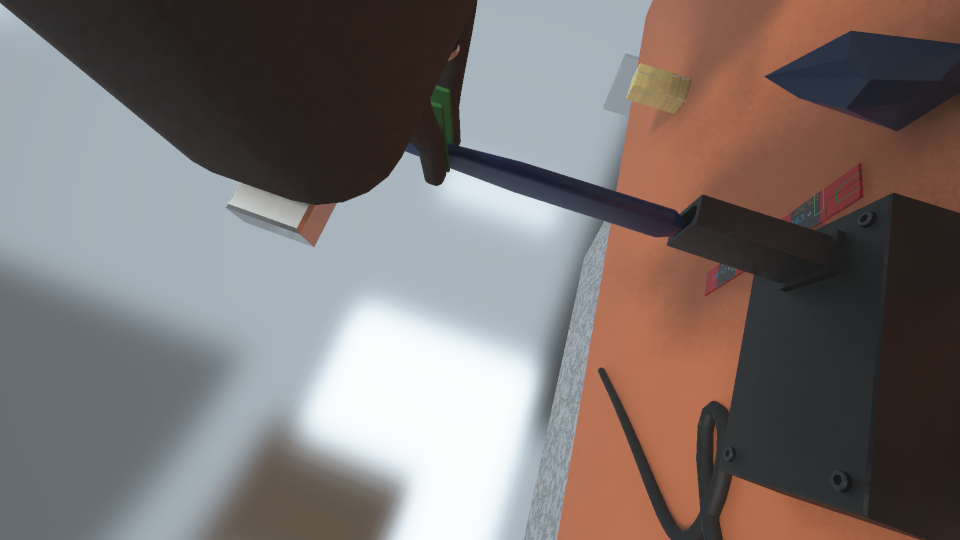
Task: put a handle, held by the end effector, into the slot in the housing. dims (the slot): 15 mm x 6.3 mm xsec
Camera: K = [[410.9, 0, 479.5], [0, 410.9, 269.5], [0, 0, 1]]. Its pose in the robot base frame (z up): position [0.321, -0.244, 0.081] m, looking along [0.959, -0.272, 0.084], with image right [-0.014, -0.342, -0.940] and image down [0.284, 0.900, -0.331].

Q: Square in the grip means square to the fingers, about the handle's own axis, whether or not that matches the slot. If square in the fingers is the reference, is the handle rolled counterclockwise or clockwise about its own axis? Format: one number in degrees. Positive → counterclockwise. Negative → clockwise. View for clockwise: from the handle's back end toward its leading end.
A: 0
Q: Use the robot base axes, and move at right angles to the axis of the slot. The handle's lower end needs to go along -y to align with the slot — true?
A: yes
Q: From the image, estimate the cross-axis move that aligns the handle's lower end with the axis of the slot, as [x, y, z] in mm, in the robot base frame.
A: [2.4, -4.2, 0.0]
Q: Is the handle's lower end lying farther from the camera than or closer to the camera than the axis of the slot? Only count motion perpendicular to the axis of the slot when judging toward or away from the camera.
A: closer
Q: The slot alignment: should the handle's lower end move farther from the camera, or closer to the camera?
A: farther
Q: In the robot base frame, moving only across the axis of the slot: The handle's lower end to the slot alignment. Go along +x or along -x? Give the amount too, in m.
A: +x, 0.0024 m
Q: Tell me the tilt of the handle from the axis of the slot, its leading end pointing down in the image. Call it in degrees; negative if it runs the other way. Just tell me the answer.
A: -1
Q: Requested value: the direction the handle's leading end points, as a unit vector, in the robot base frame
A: [0.00, -0.01, -1.00]
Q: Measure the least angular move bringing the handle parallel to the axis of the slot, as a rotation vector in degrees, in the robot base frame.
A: [1, 0, 0]
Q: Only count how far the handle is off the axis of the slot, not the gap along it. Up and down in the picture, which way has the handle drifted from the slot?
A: Down
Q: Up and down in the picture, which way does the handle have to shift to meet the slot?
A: Up
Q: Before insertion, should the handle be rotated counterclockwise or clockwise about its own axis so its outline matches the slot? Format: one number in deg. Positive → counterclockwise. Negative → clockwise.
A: 0
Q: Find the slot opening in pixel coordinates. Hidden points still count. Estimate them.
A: [683, 221]
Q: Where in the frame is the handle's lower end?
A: [678, 228]
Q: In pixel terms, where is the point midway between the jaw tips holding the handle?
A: [443, 162]
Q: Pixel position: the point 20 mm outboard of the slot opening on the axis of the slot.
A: [619, 200]
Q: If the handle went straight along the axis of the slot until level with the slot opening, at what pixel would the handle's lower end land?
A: [684, 230]
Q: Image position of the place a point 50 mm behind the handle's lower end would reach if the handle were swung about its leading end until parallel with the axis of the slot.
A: [517, 175]
